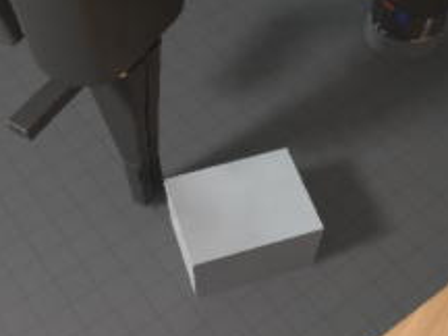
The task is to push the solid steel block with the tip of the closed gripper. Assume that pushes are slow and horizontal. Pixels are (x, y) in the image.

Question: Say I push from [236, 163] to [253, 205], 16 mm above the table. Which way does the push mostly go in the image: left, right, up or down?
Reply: down

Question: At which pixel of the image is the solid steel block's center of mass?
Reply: [241, 224]

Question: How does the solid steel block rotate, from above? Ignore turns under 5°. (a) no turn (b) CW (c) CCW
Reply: b
